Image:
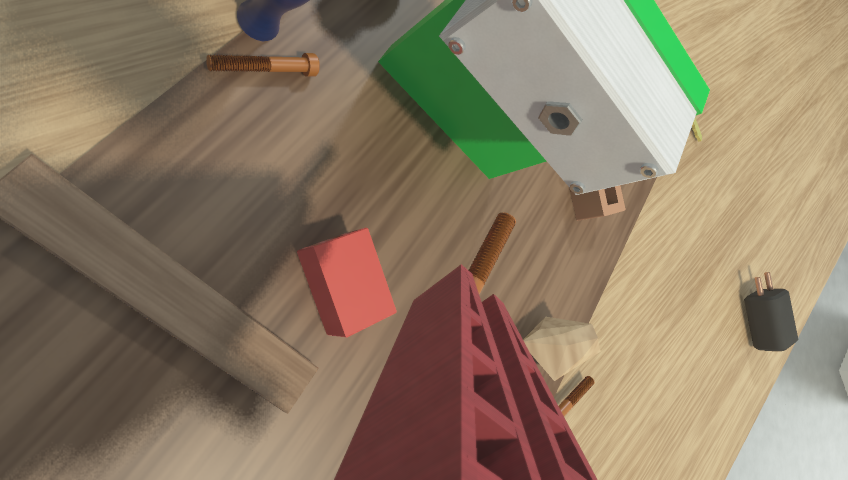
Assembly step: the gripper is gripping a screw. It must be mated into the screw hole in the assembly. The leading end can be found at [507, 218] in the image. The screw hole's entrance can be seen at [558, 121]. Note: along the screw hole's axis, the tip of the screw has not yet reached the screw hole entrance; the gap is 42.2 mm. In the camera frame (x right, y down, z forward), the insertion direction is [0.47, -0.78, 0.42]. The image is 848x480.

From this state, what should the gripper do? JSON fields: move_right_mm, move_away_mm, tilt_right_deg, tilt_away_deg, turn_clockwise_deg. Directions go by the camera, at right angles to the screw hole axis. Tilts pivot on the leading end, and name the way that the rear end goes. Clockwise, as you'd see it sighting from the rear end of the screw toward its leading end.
{"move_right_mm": 0.2, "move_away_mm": -0.3, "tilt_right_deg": 0, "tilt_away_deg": 0, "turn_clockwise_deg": 0}

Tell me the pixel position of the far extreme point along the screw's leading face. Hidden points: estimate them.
[504, 222]

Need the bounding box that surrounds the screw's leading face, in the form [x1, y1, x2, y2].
[498, 211, 516, 224]

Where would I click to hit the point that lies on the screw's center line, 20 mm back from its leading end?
[478, 272]

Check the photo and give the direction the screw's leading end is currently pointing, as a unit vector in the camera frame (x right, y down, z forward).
[0.47, -0.78, 0.42]

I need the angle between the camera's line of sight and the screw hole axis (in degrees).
46°

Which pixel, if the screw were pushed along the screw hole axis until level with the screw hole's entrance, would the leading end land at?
[557, 121]

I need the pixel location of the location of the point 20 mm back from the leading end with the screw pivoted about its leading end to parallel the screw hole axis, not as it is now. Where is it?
[478, 272]
